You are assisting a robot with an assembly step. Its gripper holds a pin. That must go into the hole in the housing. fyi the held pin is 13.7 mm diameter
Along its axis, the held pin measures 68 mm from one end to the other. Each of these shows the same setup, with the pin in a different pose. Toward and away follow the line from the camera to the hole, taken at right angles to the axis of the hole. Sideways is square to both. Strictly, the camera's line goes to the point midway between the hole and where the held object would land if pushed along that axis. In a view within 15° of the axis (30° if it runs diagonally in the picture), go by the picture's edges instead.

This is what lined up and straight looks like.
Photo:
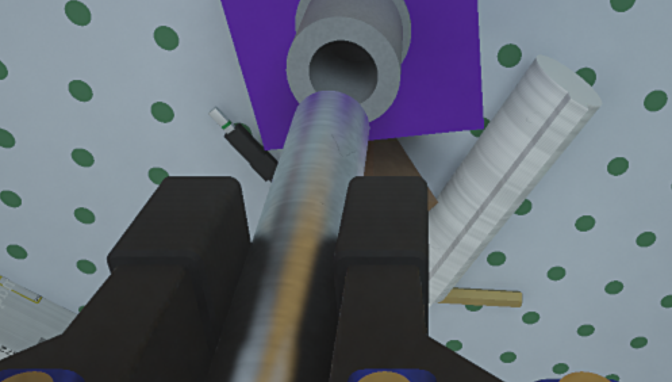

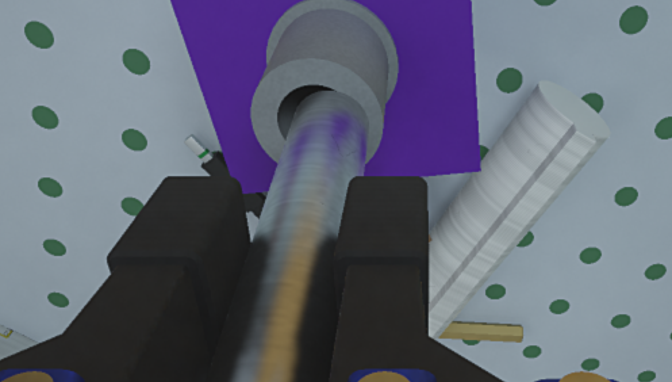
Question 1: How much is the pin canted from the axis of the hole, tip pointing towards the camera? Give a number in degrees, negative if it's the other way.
0
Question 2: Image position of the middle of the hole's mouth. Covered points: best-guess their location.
x=317, y=122
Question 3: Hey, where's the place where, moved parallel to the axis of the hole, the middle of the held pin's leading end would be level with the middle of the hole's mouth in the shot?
x=331, y=125
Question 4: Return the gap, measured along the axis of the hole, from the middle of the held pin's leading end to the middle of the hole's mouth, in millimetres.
0.2 mm

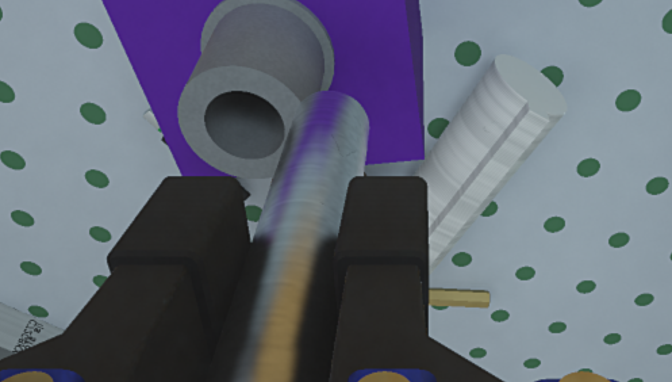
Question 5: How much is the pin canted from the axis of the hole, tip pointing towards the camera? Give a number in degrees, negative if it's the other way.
-5
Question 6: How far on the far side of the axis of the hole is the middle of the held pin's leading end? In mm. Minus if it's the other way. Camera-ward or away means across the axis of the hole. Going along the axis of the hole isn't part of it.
-6.0
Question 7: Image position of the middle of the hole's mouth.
x=244, y=126
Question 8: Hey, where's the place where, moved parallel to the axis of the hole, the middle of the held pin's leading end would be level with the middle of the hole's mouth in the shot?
x=332, y=123
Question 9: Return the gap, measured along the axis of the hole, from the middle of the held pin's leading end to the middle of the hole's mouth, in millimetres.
0.8 mm

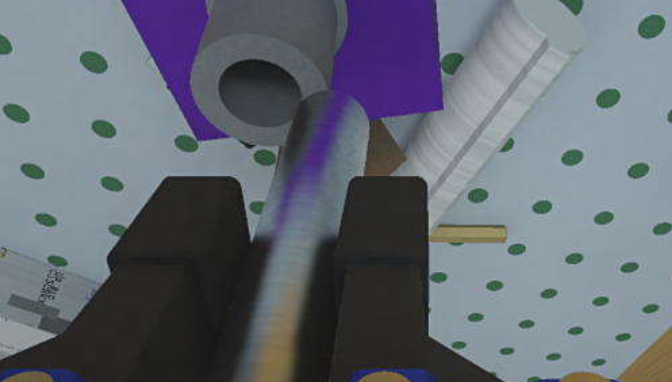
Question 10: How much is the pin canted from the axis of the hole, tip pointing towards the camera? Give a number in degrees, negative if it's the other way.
-12
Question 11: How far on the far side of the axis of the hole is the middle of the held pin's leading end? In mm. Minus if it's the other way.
2.4
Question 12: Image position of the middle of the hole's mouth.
x=260, y=94
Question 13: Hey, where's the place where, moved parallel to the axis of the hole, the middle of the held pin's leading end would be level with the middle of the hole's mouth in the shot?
x=332, y=120
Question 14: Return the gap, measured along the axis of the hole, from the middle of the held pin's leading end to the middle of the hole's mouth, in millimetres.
1.6 mm

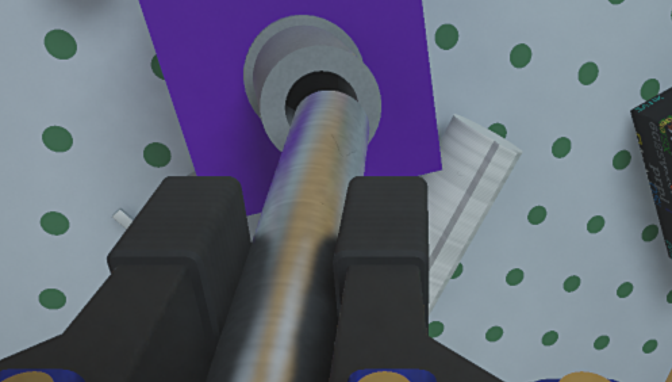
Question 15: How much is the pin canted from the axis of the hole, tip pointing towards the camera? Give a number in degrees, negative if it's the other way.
3
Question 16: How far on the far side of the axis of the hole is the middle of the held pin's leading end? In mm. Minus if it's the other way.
0.3
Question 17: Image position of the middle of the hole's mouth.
x=322, y=108
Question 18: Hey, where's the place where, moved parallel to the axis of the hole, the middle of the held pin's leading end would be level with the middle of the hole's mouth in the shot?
x=322, y=109
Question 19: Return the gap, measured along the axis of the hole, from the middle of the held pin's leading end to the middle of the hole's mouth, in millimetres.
11.5 mm

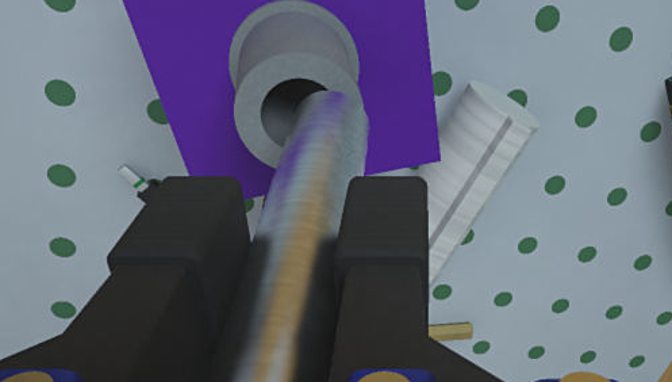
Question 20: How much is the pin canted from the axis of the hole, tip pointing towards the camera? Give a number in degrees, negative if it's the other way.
2
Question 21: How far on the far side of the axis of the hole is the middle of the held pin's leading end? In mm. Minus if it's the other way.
0.5
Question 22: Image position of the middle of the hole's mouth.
x=300, y=116
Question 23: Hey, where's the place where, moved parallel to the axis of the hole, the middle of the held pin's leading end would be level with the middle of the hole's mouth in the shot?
x=329, y=115
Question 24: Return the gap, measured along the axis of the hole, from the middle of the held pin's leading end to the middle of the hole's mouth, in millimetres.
4.9 mm

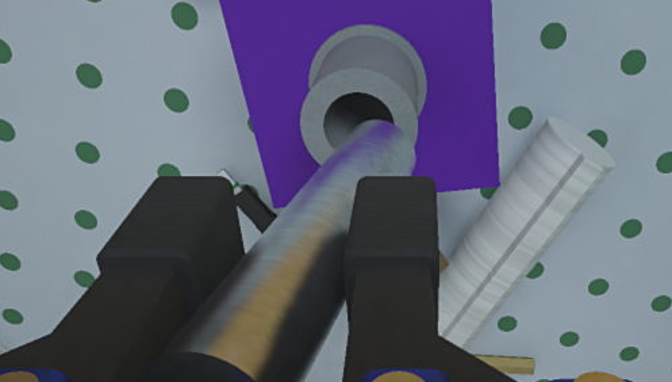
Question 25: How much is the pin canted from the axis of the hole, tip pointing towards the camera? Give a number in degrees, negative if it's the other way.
0
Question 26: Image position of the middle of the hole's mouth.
x=359, y=127
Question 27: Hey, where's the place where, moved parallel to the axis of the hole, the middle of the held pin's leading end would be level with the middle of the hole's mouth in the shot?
x=382, y=129
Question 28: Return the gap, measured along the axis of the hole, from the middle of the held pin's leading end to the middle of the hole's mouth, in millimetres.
13.2 mm

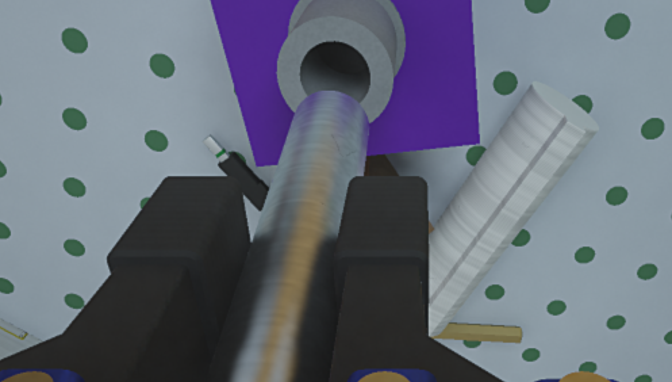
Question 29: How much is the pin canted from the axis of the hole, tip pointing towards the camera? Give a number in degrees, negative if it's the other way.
5
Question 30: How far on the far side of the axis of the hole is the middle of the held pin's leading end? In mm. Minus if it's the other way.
1.9
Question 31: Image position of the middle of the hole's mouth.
x=335, y=77
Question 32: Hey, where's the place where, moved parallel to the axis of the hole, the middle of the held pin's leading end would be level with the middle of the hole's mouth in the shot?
x=342, y=89
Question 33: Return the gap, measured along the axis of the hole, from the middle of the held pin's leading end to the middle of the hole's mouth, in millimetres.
19.7 mm
